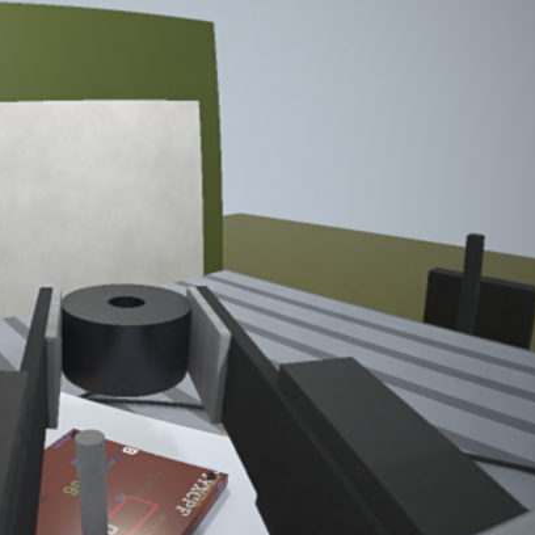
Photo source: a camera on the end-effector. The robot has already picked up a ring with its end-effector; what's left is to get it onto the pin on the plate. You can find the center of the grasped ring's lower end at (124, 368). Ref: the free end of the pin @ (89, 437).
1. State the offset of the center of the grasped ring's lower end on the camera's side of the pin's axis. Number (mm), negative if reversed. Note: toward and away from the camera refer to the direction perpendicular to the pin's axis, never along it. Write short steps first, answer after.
Bottom at (124, 368), pin at (89, 437)
Gap along the axis ≈ 27.5 mm
Pushed straight on, it lands at (126, 453)
Its miss has a component of 17.7 px closer to the camera
Scale that way ≈ 1.87 px/mm
Offset = 17.7 / 1.87 = 9.5 mm
Final answer: 9.5

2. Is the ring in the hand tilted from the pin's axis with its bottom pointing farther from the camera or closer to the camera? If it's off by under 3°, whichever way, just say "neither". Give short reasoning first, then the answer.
Bottom at (124, 368)
10 mm back along its center line: (125, 333)
If it were straight, that would be at (123, 333)
The difference has a component of 0.0 px closer to the camera
At about 1.45 px/mm, that's 0.0 / 1.45 = 0.0 mm
Its top leans asin(0.0 / 10) = 0° that way
Final answer: neither

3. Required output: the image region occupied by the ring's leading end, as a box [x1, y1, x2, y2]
[61, 344, 186, 398]

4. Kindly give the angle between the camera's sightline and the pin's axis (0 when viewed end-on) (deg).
57°
